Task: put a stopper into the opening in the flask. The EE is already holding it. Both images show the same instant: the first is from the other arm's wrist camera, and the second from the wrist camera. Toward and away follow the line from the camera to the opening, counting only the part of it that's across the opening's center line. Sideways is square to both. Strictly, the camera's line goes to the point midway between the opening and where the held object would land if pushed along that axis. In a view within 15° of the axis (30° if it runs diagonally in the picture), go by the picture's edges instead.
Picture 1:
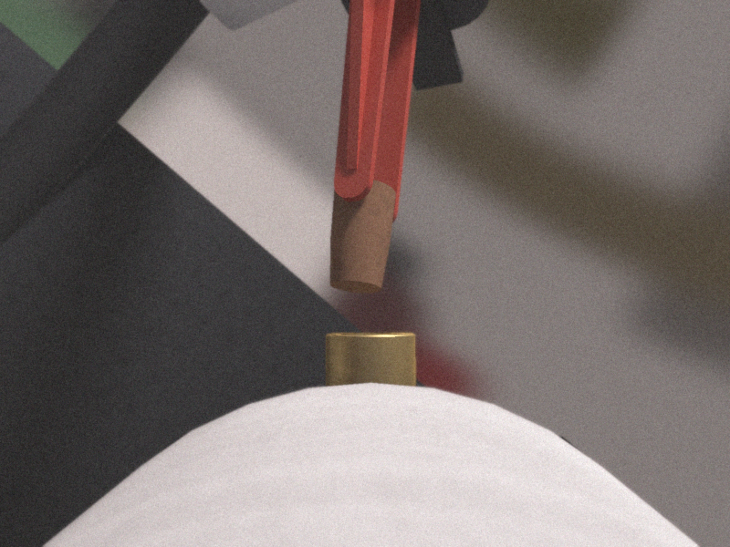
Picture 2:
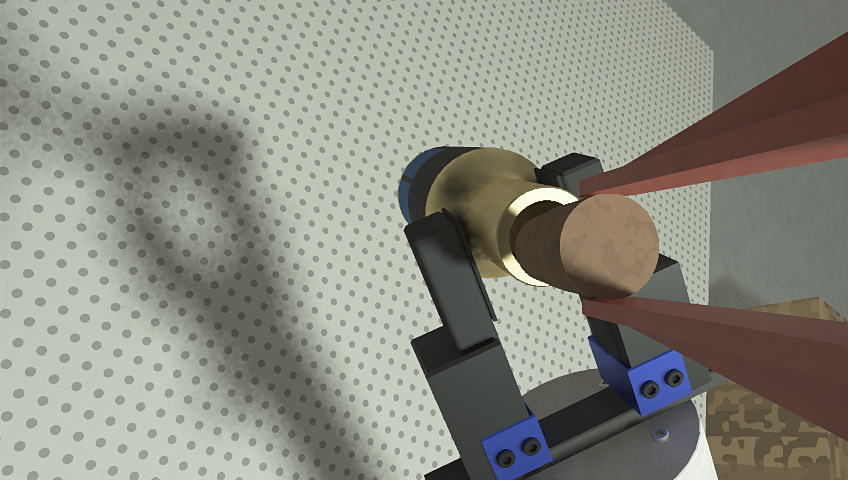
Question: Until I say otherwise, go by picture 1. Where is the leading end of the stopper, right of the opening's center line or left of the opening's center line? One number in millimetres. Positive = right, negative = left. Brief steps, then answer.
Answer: Leading end at (355, 287), opening at (370, 333)
Gap along the axis ≈ 12.7 mm
Pushed straight in, it lands at (355, 333)
Its miss has a component of 15.0 px left
Scale that way ≈ 3.7 px/mm
Offset = 15.0 / 3.7 = 4.1 mm
Answer: -4.1

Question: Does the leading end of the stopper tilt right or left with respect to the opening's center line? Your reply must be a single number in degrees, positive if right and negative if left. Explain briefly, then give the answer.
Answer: Leading end at (355, 287)
20 mm back along its center line: (362, 219)
If it were straight, that would be at (355, 215)
The difference has a component of 6.6 px right
At about 3.55 px/mm, that's 6.6 / 3.55 = 1.9 mm
Its tail end leans asin(1.9 / 20) = 5° that way, so its leading end points left
Answer: -5

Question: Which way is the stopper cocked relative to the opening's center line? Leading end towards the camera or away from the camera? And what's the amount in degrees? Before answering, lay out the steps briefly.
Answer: If it were straight, the stopper would be seen about 94° from end-on
It's seen about 103° from end-on
Its tail end leans 103 - 94 = 9° away from the camera, so its leading end points towards the camera
Answer: 9° towards

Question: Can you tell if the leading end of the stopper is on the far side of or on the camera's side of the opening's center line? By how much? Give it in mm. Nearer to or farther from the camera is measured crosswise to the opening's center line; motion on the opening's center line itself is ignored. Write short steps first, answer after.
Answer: Picture 1: leading end at (355, 287), opening at (370, 333)
Picture 2: leading end at (547, 248), opening at (545, 237)
Let g be the gap along the axis, d the offset away from picture 1's camera, and s the offset to the right in picture 1
s ≈ -4.0 mm
In picture 1 it looks 12.7 mm out along the axis: 1.0 g + 0.03 d = 12.7
In picture 2 it looks 1.2 mm out along the axis: 0.38 g - 0.68 d + 0.63 s = 1.2
Solving: g = 12.7 mm, d = 1.6 mm
Answer: 1.6 mm to the far side
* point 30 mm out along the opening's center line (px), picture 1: (370, 223)
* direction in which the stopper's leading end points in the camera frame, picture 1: [-0.09, 0.97, -0.24]
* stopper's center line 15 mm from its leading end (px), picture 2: (576, 247)
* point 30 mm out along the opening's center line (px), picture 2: (601, 261)
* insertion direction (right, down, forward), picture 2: [-0.16, -0.15, 0.98]
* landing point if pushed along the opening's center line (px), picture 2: (527, 239)

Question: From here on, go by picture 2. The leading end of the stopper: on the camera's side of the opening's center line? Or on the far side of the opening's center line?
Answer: camera's side

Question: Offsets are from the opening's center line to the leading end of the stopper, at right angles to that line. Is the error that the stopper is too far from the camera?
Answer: No
